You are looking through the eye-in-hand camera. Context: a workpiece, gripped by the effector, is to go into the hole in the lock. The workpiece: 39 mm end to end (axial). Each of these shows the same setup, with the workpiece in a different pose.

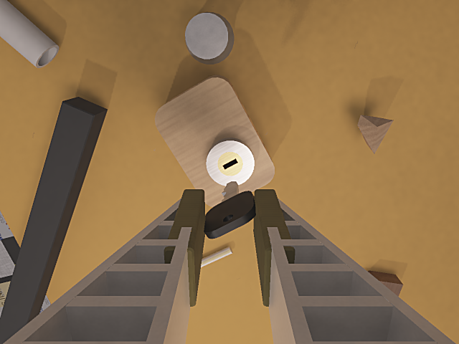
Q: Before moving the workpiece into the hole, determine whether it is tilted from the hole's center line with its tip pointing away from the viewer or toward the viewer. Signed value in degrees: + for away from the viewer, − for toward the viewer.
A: 0
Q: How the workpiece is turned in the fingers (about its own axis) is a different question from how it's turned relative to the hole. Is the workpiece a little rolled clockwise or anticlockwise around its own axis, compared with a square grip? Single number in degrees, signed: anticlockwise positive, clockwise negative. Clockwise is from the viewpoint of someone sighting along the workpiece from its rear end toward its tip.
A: 29
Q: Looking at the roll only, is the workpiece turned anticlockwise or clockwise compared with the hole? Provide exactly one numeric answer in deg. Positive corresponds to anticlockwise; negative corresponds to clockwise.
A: 0
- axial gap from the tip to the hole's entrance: 29 mm

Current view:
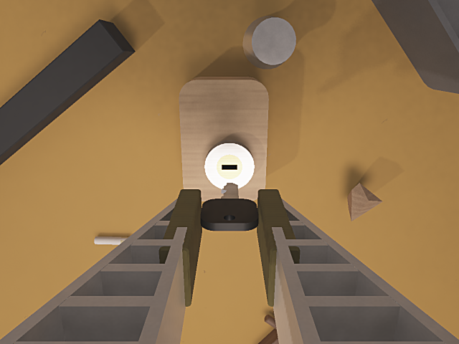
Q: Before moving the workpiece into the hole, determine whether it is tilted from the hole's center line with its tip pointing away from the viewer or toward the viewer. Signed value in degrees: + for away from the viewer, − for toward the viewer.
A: 0
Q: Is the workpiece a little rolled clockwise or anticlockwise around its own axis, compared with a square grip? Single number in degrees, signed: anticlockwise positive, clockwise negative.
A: 0
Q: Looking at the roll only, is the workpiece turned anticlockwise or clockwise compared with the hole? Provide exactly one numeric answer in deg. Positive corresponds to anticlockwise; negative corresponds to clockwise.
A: 0
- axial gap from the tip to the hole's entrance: 24 mm

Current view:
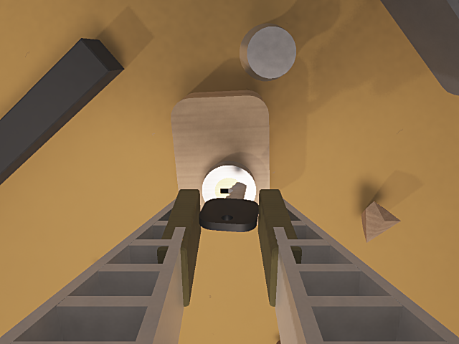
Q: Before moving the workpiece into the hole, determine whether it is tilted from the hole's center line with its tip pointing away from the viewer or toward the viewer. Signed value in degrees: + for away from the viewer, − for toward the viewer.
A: -1
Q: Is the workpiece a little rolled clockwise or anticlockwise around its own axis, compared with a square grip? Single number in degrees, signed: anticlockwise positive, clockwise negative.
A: 0
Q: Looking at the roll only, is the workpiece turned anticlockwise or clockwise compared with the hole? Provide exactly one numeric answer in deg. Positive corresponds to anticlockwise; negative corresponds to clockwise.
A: -3
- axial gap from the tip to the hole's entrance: 7 mm

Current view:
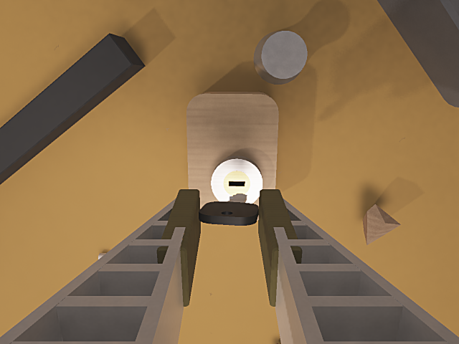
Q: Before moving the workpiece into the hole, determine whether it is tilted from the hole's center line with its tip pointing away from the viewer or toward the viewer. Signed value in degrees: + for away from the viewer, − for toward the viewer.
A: 7
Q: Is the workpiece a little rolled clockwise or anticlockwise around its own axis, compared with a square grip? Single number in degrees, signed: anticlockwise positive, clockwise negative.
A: -1
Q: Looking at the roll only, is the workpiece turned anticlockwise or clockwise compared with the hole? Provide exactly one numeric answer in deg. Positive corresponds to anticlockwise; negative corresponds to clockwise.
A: 0
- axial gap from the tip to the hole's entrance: 15 mm
